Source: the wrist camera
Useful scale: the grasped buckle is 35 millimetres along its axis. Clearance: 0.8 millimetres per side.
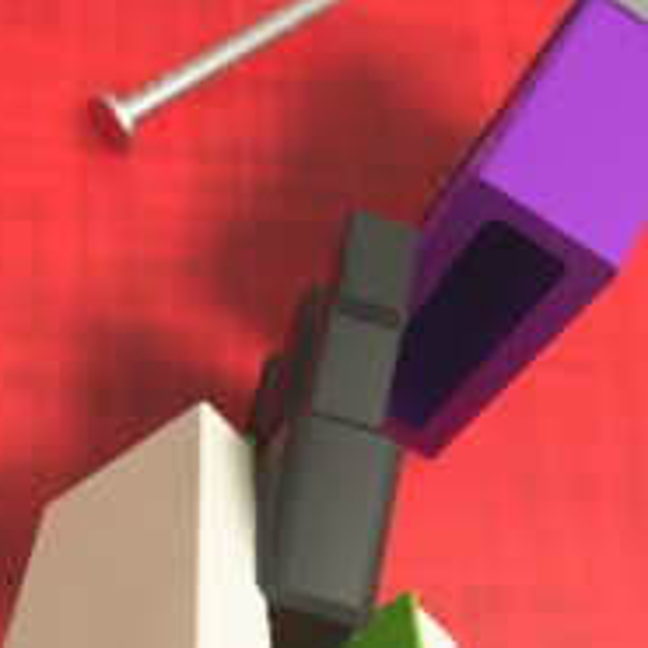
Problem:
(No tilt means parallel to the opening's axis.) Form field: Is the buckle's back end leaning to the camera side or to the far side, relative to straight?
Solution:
The back end leans 2° to the far side.

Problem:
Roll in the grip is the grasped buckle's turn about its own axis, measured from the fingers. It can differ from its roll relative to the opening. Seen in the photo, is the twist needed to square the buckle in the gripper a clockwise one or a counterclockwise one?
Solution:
It's a clockwise twist.

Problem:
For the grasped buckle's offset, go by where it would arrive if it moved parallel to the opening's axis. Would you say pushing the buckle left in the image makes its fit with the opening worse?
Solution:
Yes

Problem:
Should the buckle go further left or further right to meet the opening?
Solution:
right

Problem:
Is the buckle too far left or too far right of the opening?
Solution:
left

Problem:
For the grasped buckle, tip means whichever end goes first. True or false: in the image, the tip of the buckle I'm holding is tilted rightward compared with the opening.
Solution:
False

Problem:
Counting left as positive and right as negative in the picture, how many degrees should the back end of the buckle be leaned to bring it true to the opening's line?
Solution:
19°

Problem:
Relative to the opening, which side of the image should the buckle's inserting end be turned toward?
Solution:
Right
